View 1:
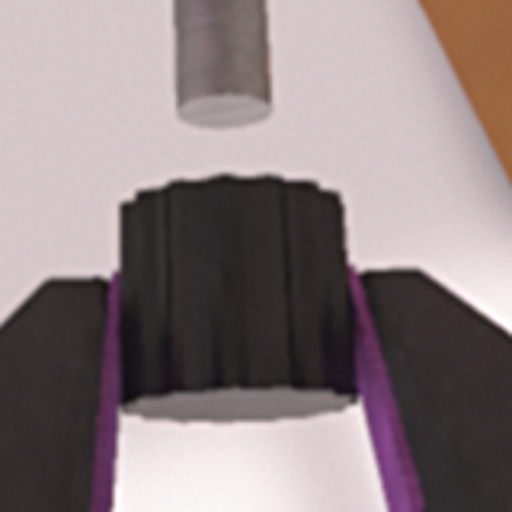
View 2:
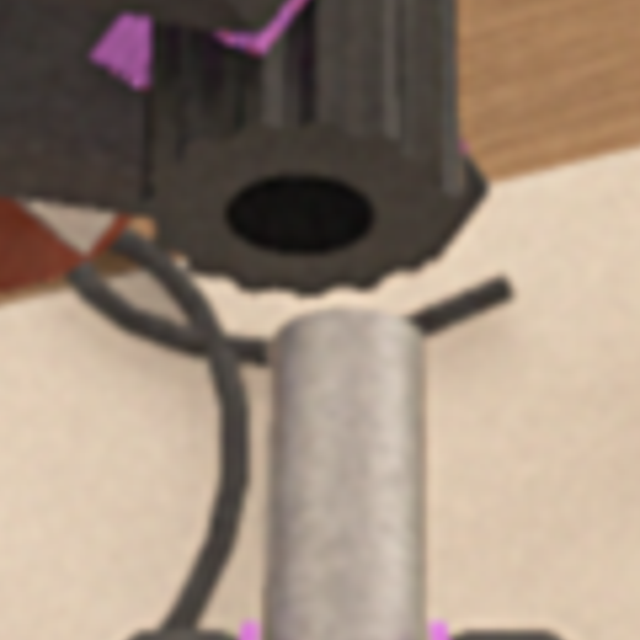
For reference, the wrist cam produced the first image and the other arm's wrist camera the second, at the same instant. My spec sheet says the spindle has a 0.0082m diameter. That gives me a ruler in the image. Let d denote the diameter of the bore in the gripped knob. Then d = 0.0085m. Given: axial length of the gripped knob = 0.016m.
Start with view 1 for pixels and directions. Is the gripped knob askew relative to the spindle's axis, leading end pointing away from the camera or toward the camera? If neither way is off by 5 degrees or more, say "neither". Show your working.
Leading end at [231, 207]
10 mm back along its center line: [236, 333]
If it were straight, that would be at [236, 333]
The difference has a component of 0.1 px toward the camera
At about 2.5 px/mm, that's 0.1 / 2.5 = 0.0 mm
Its tail end leans asin(0.0 / 10) = 0° that way
=> neither

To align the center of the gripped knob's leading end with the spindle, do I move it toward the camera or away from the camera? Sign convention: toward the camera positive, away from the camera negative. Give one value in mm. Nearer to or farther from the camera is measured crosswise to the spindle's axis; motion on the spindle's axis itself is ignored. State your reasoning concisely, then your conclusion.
View 1: leading end at [231, 207], spindle at [224, 112]
View 2: leading end at [300, 216], spindle at [347, 346]
Let g be the gap along the axis, d the offset away from view 1's camera, and s the offset to the right in view 1
s ≈ 0.3 mm
In view 1 it looks 7.5 mm out along the axis: 0.94 g + 0.35 d = 7.5
In view 2 it looks -2.7 mm across the axis (right is positive): 0.91 d + 0.41 s = -2.7
Solving: g = 9.1 mm, d = -3.1 mm
=> -3.1

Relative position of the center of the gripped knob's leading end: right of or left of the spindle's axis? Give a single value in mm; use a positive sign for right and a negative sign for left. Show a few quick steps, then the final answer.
Leading end at [231, 207], spindle at [224, 112]
Gap along the axis ≈ 9.2 mm
Pushed straight on, it lands at [226, 99]
Its miss has a component of 3.1 px right
Scale that way ≈ 12.09 px/mm
Offset = 3.1 / 12.09 = 0.3 mm
=> 0.3
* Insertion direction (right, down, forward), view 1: [-0.03, -0.93, 0.36]
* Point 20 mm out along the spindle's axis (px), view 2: [351, 44]
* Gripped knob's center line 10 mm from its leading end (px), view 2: [303, 71]
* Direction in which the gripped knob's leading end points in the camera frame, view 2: [-0.03, 0.87, -0.49]
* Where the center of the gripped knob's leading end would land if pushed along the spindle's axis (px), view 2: [296, 360]

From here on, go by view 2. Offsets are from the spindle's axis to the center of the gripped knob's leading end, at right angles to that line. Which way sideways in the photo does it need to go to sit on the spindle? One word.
right

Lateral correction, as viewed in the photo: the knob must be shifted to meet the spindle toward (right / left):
Right
